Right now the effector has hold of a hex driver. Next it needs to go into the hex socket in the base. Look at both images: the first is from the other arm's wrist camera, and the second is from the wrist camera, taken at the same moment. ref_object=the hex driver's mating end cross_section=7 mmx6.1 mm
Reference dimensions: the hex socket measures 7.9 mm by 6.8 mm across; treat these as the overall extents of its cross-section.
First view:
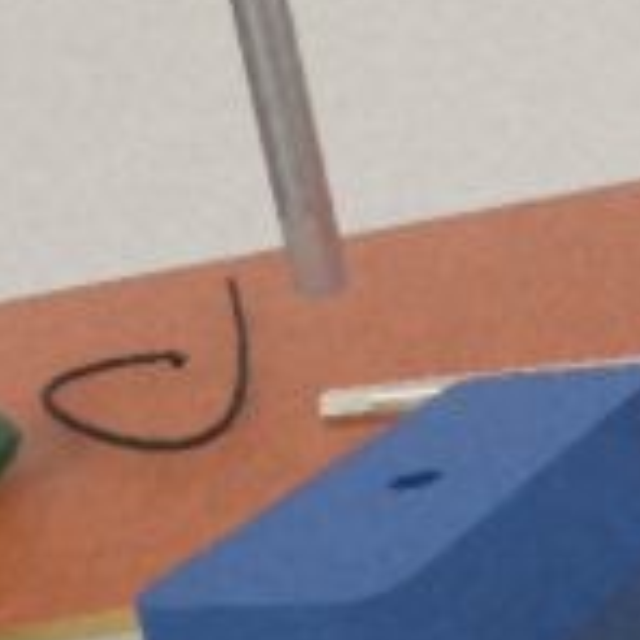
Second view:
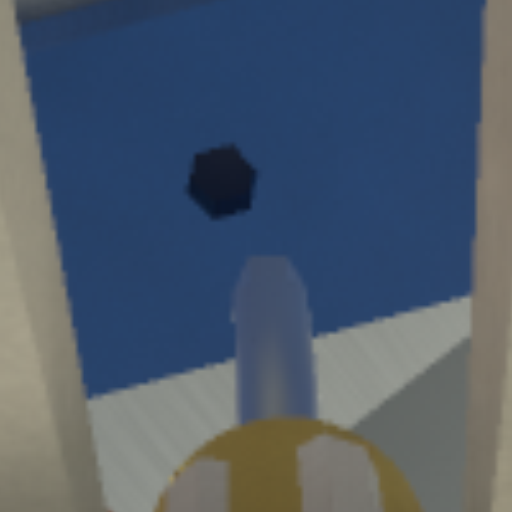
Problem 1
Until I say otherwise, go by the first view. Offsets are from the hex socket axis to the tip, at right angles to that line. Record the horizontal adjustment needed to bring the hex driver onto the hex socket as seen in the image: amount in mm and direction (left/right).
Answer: 6 mm right
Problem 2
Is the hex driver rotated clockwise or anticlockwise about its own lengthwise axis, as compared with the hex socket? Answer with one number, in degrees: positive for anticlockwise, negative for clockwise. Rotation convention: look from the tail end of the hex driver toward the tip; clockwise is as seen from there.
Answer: -12
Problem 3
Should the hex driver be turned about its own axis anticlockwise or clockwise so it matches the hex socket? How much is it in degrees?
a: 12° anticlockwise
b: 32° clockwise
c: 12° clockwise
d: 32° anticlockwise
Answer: a
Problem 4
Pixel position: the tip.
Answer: (322, 289)
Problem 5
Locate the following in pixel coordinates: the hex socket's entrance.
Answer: (414, 480)
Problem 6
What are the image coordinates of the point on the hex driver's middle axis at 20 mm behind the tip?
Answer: (288, 131)
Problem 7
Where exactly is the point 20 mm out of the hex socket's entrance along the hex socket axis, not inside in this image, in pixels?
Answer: (382, 329)
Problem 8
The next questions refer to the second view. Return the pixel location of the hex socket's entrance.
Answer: (222, 182)
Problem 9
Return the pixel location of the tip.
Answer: (269, 287)
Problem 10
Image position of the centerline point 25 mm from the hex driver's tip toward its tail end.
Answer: (274, 356)
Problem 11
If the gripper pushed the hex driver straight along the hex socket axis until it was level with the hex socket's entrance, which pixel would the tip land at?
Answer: (264, 225)
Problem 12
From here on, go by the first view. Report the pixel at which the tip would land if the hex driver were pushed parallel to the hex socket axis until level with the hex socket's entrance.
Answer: (366, 490)
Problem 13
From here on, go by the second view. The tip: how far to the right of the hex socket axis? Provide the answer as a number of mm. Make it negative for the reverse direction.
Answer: 4
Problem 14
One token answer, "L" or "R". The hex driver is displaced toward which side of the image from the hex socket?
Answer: R
